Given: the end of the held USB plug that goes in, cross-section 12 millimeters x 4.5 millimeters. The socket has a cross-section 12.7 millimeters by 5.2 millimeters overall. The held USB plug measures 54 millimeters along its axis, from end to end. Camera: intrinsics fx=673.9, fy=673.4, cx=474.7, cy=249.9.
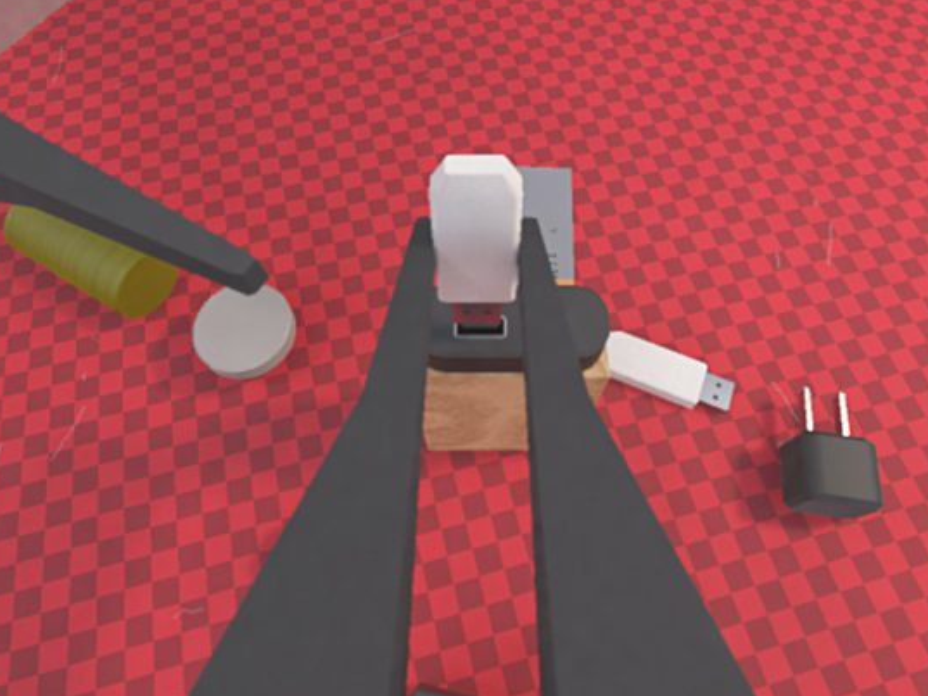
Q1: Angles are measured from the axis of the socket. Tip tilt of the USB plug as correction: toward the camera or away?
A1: As correction, the tip should be tilted 8° away from the camera.
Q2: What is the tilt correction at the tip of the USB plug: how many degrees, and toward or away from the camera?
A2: 8° away from the camera
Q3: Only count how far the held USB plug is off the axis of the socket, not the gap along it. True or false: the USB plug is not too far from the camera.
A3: True
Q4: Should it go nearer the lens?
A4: No
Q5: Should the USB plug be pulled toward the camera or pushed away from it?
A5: pushed
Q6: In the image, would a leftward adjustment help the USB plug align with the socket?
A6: No
